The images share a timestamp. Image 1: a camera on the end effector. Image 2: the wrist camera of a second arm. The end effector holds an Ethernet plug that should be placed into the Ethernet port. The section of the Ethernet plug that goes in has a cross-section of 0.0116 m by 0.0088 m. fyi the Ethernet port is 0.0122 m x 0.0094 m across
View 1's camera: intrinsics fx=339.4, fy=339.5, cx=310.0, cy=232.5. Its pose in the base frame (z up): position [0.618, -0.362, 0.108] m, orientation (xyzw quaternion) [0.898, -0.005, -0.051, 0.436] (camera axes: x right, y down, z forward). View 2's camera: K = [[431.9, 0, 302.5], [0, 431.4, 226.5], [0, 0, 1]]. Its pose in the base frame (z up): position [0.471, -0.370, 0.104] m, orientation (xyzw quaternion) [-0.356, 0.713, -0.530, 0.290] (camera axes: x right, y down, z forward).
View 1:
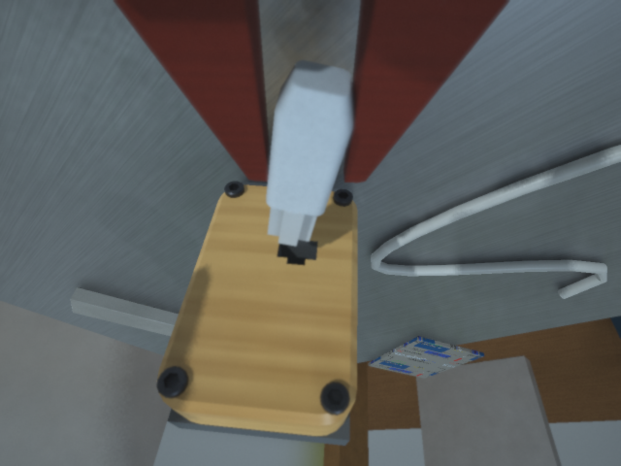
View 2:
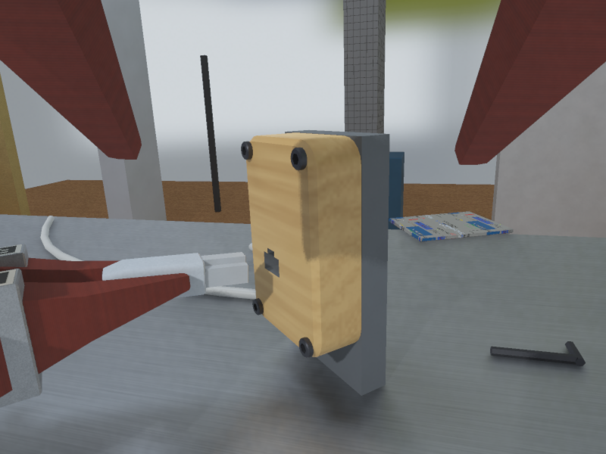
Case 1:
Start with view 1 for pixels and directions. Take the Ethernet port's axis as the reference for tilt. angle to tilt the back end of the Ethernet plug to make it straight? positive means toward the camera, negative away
-5°

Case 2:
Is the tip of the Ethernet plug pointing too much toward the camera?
No

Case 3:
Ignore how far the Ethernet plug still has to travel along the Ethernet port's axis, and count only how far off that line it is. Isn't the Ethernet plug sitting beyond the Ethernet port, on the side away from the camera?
No

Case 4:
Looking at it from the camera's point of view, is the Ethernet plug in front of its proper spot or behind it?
front

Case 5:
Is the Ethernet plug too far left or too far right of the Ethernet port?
left

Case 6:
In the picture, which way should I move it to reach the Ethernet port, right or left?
right

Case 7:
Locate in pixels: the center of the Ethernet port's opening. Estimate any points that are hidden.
(297, 249)

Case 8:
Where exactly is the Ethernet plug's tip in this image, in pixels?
(289, 228)

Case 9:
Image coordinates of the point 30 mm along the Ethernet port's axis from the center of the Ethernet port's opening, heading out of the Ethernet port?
(296, 177)

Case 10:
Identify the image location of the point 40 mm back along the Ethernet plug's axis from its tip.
(315, 108)

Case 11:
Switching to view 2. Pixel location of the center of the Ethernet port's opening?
(271, 264)

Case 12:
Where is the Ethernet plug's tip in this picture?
(244, 268)

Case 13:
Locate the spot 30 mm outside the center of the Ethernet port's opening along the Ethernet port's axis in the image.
(193, 282)

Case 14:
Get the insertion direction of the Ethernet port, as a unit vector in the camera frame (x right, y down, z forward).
[0.86, -0.17, 0.49]

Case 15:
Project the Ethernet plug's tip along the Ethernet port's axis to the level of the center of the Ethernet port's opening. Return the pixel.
(273, 261)

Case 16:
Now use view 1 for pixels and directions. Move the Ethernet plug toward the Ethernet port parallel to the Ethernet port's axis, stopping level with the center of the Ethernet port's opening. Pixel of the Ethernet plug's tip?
(290, 252)
